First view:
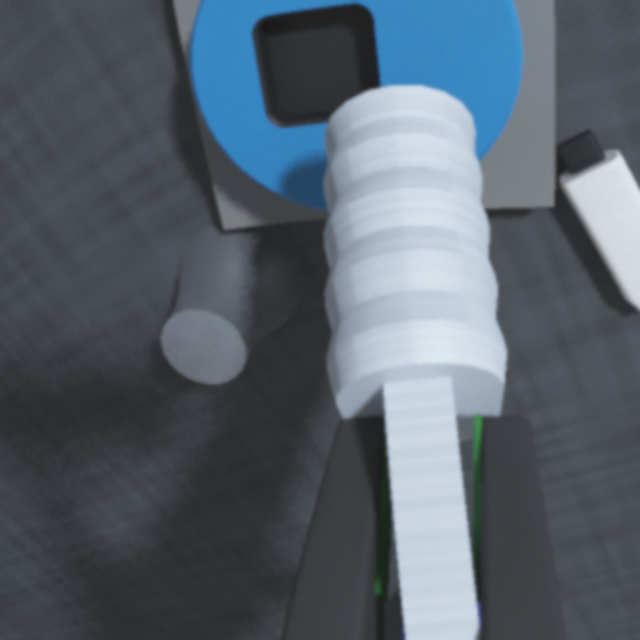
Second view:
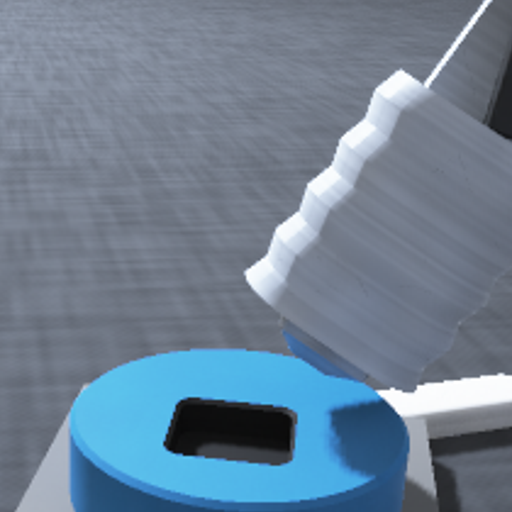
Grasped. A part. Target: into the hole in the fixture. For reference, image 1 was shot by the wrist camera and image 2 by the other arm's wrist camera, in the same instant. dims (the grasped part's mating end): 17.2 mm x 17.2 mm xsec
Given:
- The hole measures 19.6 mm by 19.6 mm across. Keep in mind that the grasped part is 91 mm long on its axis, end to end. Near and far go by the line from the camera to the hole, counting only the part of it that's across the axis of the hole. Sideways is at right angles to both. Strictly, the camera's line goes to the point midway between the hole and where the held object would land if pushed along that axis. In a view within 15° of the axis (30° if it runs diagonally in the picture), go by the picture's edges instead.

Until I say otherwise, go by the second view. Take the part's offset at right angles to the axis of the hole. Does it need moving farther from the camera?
No.

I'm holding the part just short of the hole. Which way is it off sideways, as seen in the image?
Right.

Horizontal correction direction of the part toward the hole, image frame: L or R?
L

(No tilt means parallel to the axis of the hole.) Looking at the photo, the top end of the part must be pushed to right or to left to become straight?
left
